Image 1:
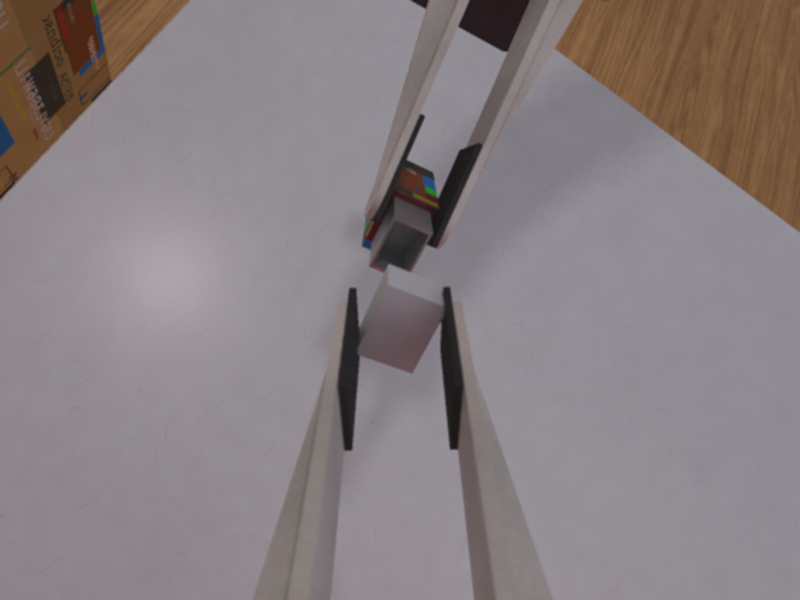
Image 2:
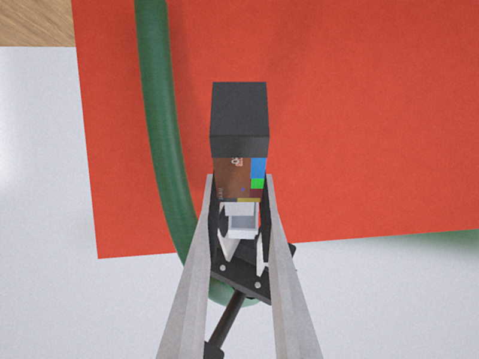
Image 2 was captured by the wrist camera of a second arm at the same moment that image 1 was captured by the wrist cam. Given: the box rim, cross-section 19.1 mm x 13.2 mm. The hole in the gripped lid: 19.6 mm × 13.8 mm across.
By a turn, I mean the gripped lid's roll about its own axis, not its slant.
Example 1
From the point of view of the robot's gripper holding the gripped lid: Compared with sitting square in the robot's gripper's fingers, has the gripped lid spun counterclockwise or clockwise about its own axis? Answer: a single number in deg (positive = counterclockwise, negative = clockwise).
-24

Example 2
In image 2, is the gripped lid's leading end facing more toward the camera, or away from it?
Toward

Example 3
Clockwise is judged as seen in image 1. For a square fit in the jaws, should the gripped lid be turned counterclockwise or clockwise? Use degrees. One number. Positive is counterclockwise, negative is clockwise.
24

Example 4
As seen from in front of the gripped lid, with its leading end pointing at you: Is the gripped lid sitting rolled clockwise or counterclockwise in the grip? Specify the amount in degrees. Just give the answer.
Counterclockwise, 24°

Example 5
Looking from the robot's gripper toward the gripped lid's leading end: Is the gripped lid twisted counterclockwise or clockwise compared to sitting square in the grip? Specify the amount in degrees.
Clockwise, 24°
